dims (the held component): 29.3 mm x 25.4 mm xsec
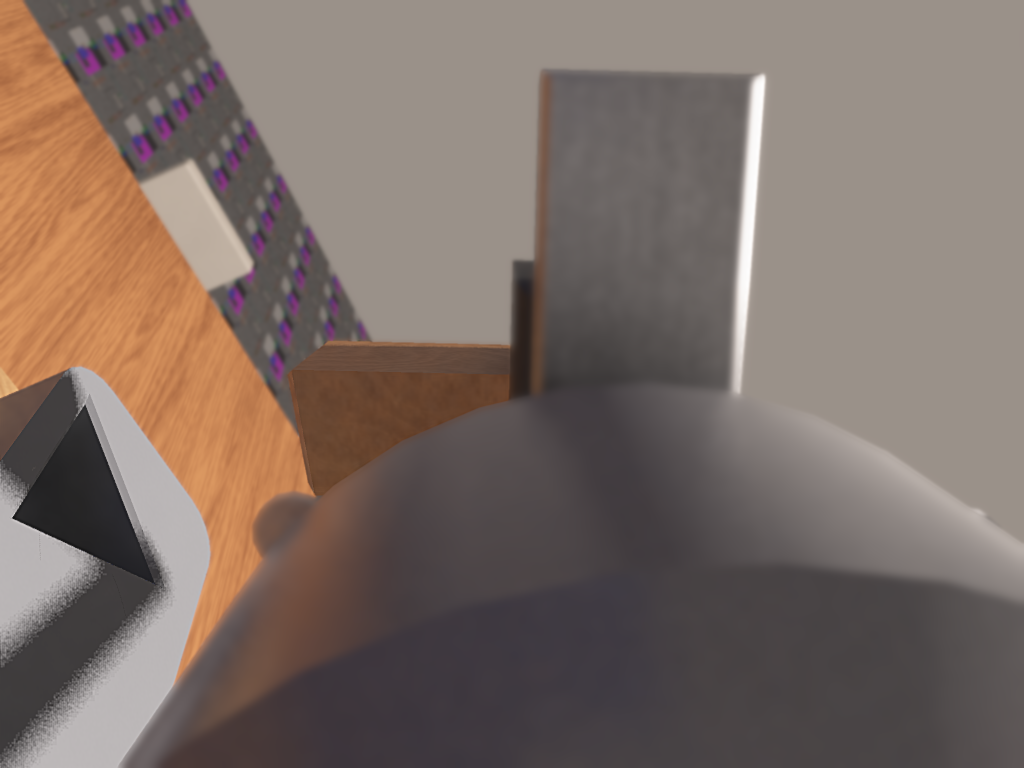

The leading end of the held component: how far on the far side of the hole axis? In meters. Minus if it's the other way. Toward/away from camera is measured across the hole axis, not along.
0.0027
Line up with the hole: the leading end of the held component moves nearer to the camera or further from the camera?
nearer
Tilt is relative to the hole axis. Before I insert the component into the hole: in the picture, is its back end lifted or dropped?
Dropped
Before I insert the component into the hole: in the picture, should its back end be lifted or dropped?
Lifted
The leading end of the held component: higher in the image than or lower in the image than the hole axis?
higher
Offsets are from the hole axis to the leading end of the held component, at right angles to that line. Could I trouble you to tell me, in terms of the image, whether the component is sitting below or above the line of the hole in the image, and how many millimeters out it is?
Above, 1.3 mm
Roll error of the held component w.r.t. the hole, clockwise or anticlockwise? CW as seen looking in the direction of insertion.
clockwise
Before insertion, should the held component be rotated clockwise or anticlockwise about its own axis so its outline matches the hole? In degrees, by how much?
anticlockwise, 17°
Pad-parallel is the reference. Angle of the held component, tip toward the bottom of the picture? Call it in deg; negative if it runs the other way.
0
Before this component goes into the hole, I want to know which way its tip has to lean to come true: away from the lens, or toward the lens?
Away from the lens
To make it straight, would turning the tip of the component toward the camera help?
No
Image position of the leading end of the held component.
[305, 401]
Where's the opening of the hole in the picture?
[93, 498]
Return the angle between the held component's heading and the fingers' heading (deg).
90°
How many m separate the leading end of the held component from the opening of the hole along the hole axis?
0.0405 m
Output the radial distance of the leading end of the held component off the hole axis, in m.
0.0030 m
